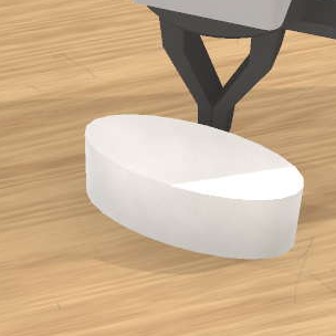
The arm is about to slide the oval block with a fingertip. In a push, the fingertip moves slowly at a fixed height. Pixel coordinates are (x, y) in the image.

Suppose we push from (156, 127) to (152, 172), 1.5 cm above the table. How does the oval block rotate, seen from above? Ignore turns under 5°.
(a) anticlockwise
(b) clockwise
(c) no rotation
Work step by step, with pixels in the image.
In the image, it goes mostly down.
The center of mass is at (189, 185). Projected to the push's height, it's at (188, 191).
The push's line passes left of the center of mass.
Pushing down, left of the center of mass, turns it counterclockwise.
Answer: a
